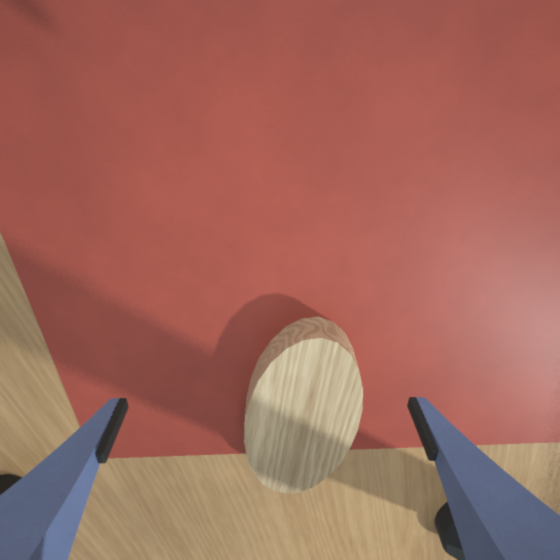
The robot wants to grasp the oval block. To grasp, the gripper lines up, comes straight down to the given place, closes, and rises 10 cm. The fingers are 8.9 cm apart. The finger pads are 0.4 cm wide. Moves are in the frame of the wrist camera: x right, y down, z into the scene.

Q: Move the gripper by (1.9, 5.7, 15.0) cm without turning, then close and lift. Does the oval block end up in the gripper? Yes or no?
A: Yes

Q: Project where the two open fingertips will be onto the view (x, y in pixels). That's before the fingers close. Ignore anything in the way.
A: (238, 416) and (365, 415)

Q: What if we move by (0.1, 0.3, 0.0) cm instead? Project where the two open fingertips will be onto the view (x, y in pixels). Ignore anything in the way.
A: (132, 412) and (412, 411)

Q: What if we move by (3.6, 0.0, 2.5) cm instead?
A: (249, 381) and (480, 380)

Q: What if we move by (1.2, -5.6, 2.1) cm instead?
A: (183, 232) and (421, 234)
